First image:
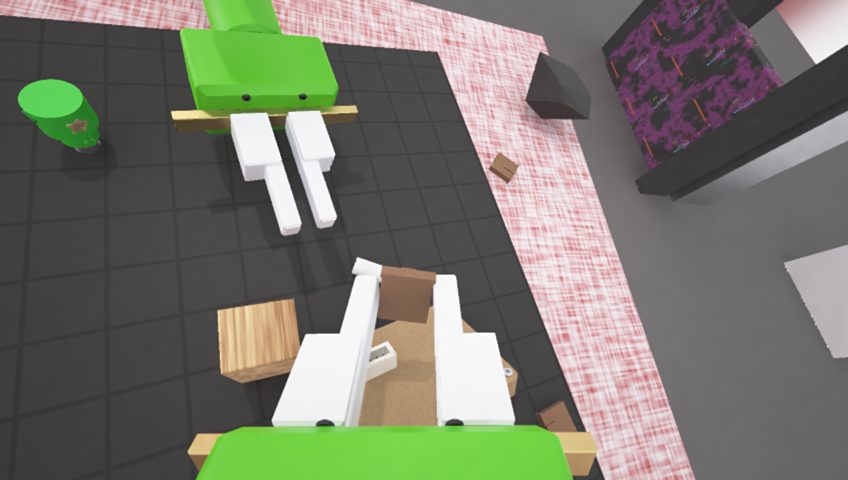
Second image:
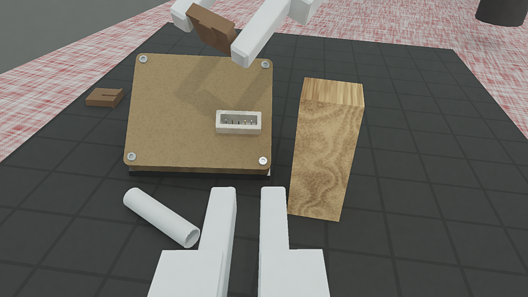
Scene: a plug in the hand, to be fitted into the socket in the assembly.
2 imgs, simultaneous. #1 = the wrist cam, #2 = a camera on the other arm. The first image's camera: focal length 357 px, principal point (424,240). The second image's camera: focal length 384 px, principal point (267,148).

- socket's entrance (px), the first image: (369,357)
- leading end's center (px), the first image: (402,317)
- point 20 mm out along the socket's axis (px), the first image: (366,332)
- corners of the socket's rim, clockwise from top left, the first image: (348,361), (385,345), (390,352), (352,369)
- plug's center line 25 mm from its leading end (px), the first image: (408,273)
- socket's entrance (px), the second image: (238,119)
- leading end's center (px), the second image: (221,45)
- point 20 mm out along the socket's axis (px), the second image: (238,108)
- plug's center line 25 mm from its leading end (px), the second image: (209,18)
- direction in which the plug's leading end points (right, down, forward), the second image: [0.12, 0.28, 0.95]
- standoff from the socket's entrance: 46.5 mm
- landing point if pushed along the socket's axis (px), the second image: (225,82)
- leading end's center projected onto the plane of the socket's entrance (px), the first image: (405,380)
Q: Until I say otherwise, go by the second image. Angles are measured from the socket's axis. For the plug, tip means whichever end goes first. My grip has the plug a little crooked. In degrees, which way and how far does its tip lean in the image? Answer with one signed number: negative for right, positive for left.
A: -10°
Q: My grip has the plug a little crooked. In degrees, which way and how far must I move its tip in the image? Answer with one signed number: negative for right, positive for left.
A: 10°
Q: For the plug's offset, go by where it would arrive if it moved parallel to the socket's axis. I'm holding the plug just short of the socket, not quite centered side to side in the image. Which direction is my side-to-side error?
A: Leftward.
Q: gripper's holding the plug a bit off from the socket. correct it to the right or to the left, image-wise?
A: to the right
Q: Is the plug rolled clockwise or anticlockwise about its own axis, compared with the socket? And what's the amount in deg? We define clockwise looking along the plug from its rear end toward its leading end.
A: clockwise, 32 deg
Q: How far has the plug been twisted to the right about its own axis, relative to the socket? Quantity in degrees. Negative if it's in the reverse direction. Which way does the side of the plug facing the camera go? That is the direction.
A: -32
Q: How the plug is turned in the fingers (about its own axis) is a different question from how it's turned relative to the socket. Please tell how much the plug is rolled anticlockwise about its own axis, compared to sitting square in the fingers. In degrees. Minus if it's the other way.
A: 0
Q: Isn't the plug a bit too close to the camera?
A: No
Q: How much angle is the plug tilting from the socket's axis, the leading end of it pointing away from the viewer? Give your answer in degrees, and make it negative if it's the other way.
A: -2
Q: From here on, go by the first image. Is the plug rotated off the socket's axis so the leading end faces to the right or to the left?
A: left
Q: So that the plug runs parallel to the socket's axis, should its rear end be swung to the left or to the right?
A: left
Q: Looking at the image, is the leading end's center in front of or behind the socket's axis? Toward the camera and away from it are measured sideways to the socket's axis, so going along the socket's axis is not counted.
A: in front
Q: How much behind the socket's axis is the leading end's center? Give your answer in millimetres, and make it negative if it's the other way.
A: -20.4
